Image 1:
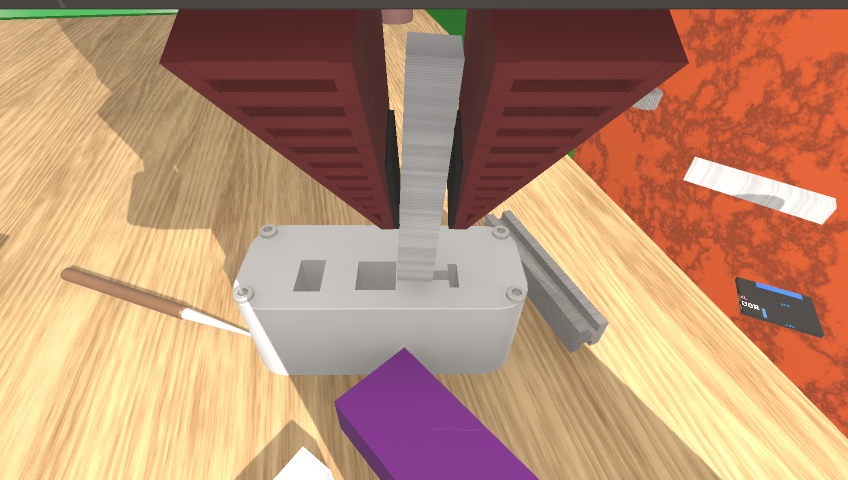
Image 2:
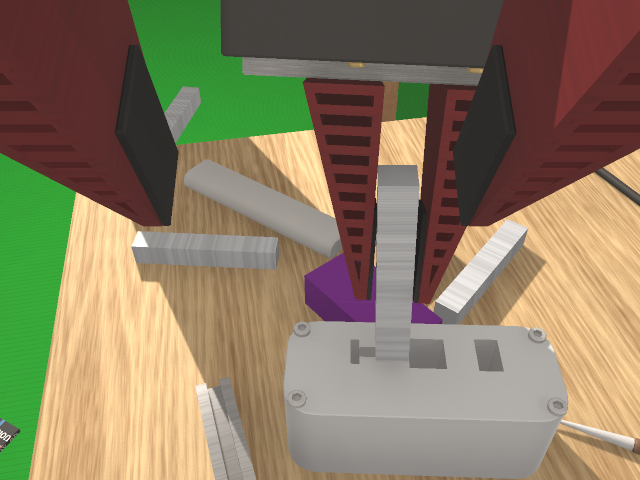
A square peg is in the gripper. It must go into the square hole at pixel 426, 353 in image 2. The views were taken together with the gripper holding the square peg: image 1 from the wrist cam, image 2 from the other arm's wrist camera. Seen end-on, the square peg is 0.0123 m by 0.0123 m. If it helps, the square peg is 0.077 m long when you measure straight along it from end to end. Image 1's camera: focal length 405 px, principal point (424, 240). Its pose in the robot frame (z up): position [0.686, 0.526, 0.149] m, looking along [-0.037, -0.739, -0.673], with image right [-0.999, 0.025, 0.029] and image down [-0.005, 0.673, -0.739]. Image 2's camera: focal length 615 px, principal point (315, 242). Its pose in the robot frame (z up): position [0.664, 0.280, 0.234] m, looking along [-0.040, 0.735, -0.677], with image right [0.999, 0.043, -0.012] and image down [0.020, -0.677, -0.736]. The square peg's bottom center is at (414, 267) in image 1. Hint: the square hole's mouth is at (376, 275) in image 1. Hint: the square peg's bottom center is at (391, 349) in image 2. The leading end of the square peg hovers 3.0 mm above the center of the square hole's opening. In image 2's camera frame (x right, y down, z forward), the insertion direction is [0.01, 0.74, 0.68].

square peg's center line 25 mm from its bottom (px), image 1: (419, 217)
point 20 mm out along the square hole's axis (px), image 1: (373, 233)
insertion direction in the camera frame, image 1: [-0.03, 0.74, 0.67]
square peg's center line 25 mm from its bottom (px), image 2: (393, 300)
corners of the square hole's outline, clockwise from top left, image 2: (407, 338), (443, 339), (447, 369), (409, 368)
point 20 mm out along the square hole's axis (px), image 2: (432, 319)
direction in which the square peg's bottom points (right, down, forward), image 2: [0.05, 0.79, 0.61]
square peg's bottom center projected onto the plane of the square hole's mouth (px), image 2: (390, 354)
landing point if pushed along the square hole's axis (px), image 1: (414, 273)
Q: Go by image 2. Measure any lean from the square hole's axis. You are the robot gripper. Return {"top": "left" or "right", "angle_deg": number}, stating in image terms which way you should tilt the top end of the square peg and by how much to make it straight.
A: {"top": "right", "angle_deg": 3}
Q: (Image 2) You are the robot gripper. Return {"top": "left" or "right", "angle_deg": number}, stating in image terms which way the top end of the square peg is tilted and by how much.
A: {"top": "left", "angle_deg": 3}
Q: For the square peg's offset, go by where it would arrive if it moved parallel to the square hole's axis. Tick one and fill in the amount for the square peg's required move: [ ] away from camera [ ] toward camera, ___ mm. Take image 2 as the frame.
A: Away from camera, 3.3 mm
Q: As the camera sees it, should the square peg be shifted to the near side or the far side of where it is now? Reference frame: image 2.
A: the far side
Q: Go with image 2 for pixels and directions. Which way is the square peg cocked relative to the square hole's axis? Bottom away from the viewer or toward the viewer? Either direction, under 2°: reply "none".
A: toward
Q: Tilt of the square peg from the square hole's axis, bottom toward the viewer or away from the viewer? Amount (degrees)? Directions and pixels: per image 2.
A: 5° toward
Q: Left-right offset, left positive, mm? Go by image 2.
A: 13.3 mm
